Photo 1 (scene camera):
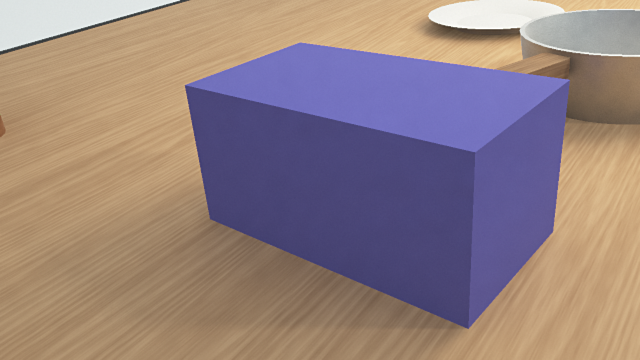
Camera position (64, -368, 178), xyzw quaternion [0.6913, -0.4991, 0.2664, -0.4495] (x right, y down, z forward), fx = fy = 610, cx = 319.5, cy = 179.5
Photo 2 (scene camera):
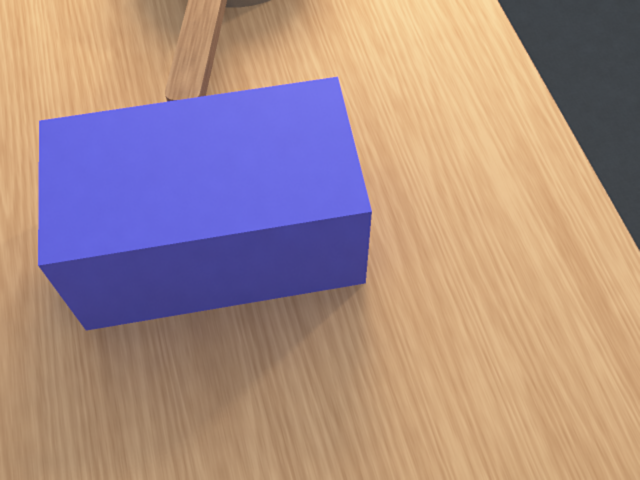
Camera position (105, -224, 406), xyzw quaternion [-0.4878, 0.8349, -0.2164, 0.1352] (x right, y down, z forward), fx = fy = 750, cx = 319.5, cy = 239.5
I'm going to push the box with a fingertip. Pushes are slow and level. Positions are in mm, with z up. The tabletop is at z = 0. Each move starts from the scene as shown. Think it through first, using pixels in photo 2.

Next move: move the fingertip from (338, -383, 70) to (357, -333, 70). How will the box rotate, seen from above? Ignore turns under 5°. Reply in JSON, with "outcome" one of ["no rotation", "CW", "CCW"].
Center of mass: (209, 205)
Path: (373, 103) to (280, 114)
Looking along the push, its line passes 36 mm right of the center of mass.
Pushing on the right turns it counterclockwise.
Answer: {"outcome": "CCW"}

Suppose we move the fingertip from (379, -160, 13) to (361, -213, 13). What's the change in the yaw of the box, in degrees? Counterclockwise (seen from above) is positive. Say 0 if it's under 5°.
Center of mass: (209, 205)
Path: (12, 263) to (106, 248)
The line of the push goes through the center of mass.
That leaves almost no lever to turn it.
Answer: 0

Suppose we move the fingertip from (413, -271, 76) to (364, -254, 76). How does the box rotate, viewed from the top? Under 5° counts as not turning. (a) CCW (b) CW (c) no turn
Center of mass: (209, 205)
Path: (139, 83) to (144, 155)
Looking along the push, its line passes 29 mm right of the center of mass.
Pushing on the right turns it counterclockwise.
Answer: a
